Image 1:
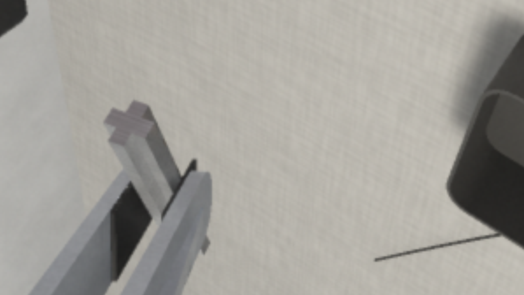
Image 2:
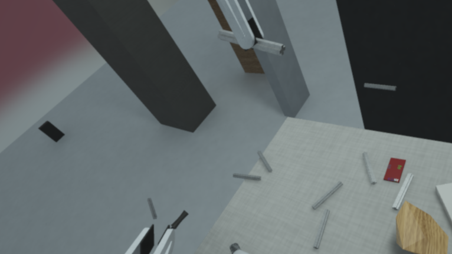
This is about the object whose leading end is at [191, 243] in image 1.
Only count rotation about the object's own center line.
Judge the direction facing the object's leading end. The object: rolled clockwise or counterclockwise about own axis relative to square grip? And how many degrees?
17° counterclockwise
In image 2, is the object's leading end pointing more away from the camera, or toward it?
Toward
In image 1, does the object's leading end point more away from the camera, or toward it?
Away
